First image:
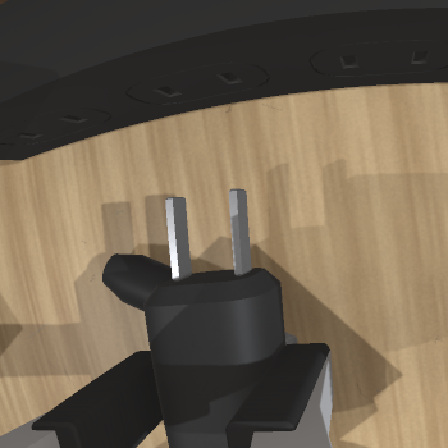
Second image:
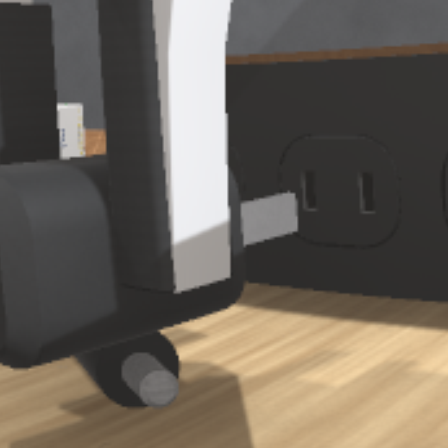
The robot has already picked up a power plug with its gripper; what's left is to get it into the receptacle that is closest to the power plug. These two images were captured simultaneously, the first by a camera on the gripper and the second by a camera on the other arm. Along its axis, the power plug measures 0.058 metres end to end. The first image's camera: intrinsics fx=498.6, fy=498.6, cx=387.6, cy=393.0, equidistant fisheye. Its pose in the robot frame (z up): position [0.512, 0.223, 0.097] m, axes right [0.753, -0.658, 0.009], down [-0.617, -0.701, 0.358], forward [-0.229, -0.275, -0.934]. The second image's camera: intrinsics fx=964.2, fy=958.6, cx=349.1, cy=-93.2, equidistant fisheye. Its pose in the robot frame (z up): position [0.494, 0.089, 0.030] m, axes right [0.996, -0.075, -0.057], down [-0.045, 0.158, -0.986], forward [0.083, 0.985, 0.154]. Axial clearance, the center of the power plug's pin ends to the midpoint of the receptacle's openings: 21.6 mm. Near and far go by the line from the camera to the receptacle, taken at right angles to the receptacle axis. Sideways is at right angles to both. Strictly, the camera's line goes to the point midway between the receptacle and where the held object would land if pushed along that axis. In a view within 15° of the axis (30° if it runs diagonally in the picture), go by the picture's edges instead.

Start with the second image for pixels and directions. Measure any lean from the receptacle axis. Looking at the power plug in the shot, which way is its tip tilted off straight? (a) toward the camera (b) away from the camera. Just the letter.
a

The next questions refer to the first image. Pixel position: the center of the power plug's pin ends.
(205, 193)

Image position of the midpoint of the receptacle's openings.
(198, 84)

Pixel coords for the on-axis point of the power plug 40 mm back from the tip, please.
(226, 393)

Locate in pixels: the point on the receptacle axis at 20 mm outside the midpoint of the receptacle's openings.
(205, 185)

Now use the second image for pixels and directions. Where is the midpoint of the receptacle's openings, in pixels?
(337, 191)

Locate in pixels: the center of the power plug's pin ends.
(264, 209)

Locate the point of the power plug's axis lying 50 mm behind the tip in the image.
(13, 262)

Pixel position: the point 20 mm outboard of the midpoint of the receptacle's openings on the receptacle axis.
(270, 208)

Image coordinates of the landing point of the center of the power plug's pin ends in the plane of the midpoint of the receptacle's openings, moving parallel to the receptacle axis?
(337, 191)

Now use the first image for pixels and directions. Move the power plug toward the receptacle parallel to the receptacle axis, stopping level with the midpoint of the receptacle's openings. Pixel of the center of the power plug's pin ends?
(198, 84)
